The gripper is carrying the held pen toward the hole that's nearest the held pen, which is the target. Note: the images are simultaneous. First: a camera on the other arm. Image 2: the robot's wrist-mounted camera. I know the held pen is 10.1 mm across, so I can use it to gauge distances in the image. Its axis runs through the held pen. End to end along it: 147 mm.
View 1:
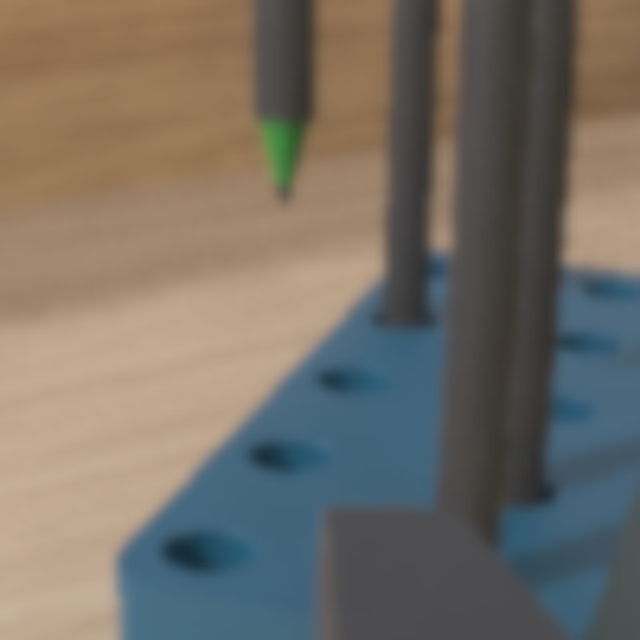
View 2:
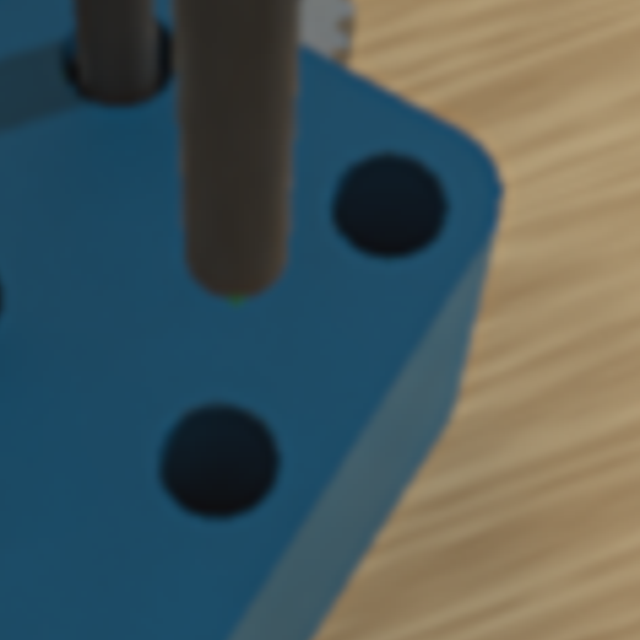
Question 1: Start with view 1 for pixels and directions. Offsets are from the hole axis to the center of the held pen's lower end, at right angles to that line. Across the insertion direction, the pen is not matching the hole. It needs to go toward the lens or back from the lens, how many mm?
Back from the lens, 1.9 mm.

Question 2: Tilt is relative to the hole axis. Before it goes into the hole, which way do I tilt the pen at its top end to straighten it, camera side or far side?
Camera side

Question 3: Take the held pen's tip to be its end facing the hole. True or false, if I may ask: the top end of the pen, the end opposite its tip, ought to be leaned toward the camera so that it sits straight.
True

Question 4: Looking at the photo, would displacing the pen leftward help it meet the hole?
No
